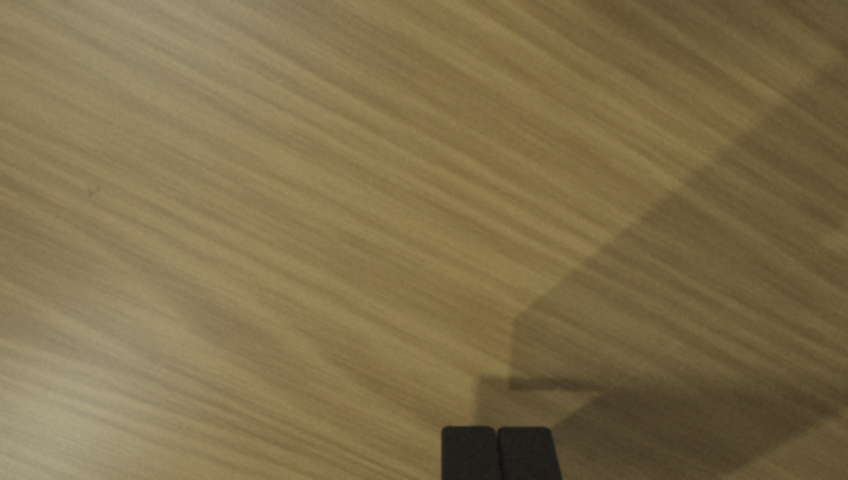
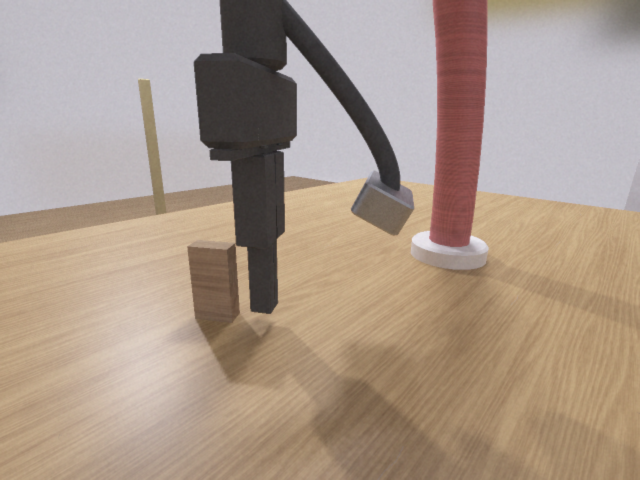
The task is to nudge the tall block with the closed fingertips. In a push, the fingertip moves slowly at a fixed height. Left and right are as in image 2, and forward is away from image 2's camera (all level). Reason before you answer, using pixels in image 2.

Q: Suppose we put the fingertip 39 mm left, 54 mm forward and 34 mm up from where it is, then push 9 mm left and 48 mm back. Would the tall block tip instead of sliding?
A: Center of mass: (214, 281)
Path: (230, 245) to (204, 266)
The push is 47 mm up, and the edge of the base is 9 mm past the center of mass.
Tipping takes table friction over about 0.2, and most tables have more.
Answer: Yes
